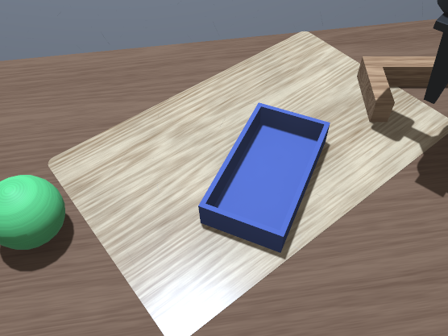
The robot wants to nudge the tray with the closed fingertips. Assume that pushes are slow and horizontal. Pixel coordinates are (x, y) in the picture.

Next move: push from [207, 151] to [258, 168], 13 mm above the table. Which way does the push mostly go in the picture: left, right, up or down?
right

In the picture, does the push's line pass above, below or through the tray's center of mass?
Through it

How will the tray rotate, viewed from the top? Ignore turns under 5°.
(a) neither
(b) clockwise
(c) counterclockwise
a
